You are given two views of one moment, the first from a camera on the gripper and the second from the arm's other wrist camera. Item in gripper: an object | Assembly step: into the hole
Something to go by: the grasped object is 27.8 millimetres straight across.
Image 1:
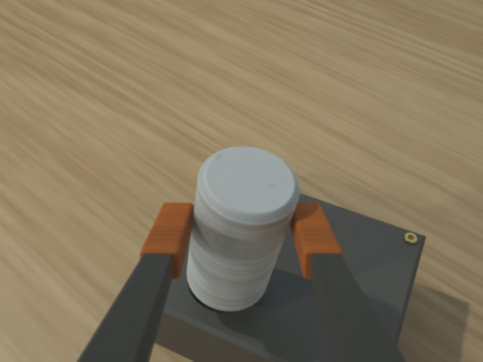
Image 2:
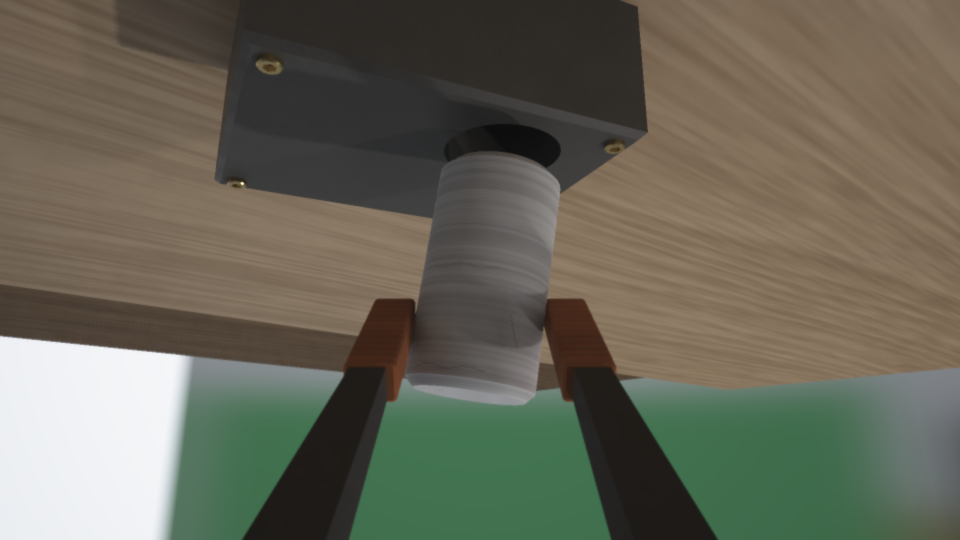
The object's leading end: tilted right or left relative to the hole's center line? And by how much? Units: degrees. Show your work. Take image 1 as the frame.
Leading end at (227, 276)
50 mm back along its center line: (249, 180)
If it were straight, that would be at (222, 180)
The difference has a component of 27.1 px right
At about 3.74 px/mm, that's 27.1 / 3.74 = 7.2 mm
Its rear end leans asin(7.2 / 50) = 8° that way, so its leading end points left
Final answer: 8° left

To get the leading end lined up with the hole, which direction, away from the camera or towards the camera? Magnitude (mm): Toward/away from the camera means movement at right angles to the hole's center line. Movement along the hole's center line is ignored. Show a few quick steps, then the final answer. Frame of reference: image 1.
Image 1: leading end at (227, 276), hole at (226, 276)
Image 2: leading end at (501, 175), hole at (502, 153)
Let g be the gap along the axis, d the offset away from image 1's camera, and s the offset to the right in image 1
s ≈ 0.2 mm
In image 1 it looks 0.1 mm out along the axis: 0.5 g + 0.86 d = 0.1
In image 2 it looks 5.1 mm out along the axis: 0.89 g + 0.45 d + 0.01 s = 5.1
Solving: g = 8.0 mm, d = -4.6 mm
Final answer: 4.6 mm away
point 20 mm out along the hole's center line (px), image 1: (225, 245)
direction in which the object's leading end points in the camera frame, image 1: [-0.14, 0.66, 0.74]
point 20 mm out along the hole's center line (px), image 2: (503, 230)
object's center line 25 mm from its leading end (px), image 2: (486, 278)
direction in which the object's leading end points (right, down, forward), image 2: [0.14, -0.95, 0.28]
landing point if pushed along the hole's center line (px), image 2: (501, 144)
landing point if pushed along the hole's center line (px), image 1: (227, 288)
